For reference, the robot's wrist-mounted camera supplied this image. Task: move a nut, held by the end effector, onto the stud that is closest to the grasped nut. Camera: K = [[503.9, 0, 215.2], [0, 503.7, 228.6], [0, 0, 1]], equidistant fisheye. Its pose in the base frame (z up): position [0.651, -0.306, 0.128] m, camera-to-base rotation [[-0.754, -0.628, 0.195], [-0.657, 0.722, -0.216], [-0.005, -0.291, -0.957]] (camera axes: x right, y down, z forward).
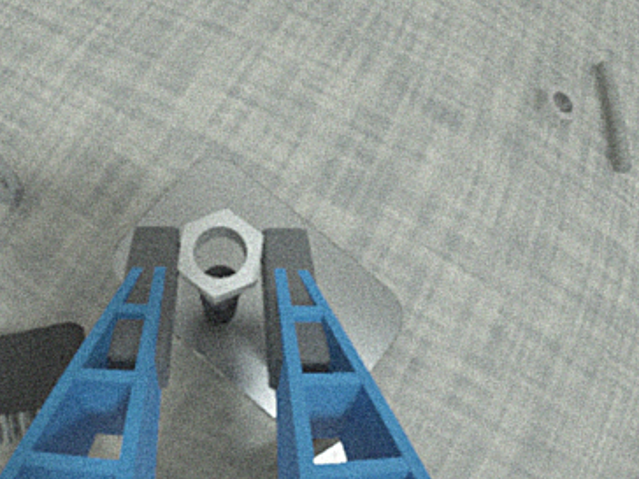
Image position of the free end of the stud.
(220, 285)

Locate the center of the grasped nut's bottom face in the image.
(220, 261)

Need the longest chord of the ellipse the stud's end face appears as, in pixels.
42 px

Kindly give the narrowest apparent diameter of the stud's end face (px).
41 px

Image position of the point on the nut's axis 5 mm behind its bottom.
(220, 254)

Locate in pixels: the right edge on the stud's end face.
(241, 285)

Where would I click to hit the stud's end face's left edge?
(198, 285)

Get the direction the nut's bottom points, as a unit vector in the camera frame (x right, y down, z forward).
[0.01, 0.29, 0.96]

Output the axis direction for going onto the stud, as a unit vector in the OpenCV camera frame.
[0.01, 0.29, 0.96]

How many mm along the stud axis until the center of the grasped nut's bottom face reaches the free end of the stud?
Hard to tell when looking along the axis: probably 0 to 11 mm. A side view would help.

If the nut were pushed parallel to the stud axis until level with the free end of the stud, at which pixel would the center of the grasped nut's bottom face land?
(220, 268)

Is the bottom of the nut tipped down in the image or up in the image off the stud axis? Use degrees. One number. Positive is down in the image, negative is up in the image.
0.0

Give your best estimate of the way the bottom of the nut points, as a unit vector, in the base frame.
[0.00, 0.00, -1.00]

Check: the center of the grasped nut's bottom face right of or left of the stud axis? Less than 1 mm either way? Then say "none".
none

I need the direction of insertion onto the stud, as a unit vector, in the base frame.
[0.00, 0.00, -1.00]

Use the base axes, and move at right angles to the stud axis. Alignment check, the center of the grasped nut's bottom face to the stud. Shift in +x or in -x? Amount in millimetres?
-x, 2.1 mm

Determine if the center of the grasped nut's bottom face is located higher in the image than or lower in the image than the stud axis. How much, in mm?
Higher, 3.2 mm

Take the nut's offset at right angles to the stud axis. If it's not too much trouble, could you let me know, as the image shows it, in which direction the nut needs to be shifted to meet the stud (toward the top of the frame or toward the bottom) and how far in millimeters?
Toward the bottom of the frame, 3.2 mm
